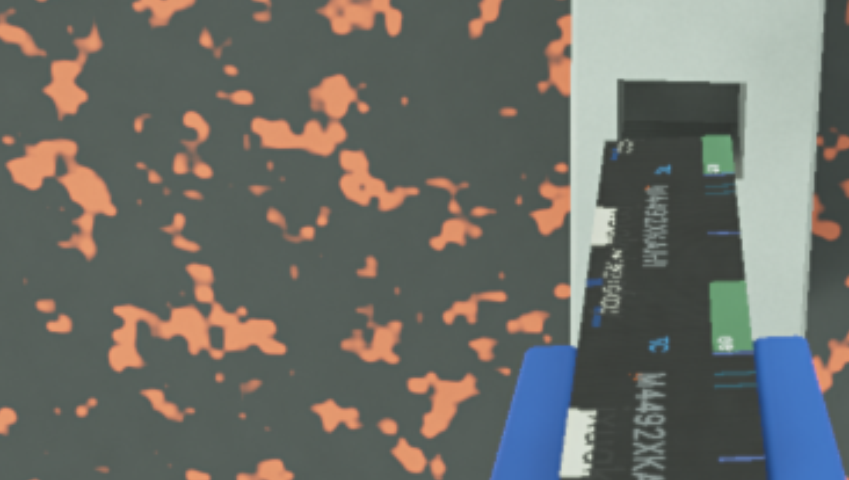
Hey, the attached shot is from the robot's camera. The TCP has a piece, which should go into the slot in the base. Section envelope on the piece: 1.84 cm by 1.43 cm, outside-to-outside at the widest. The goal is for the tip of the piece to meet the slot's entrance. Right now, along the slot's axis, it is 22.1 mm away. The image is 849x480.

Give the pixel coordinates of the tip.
(670, 182)
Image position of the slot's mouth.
(680, 130)
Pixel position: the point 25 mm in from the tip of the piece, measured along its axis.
(669, 254)
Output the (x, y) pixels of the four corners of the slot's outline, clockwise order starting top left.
(617, 79), (747, 82), (743, 180), (616, 176)
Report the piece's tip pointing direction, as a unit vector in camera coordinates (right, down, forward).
[0.00, -0.31, 0.95]
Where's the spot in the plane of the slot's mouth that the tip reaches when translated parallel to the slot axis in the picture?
(672, 131)
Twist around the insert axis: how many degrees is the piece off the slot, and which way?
4°, counterclockwise
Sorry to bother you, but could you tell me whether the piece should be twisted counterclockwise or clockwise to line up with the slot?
Clockwise
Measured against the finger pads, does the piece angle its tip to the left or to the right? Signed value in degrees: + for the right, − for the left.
0
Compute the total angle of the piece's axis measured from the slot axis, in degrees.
1
